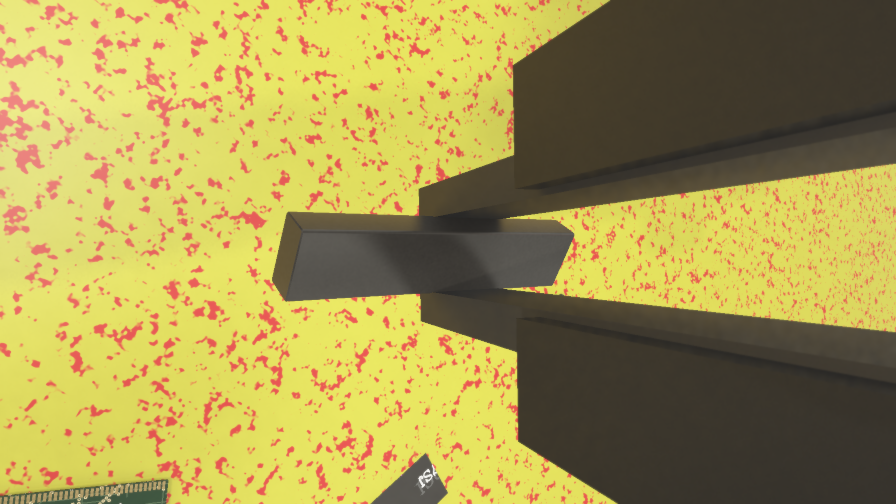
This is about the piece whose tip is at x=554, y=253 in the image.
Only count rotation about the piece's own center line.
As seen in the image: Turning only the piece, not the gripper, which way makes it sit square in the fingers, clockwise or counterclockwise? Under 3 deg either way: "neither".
Counterclockwise
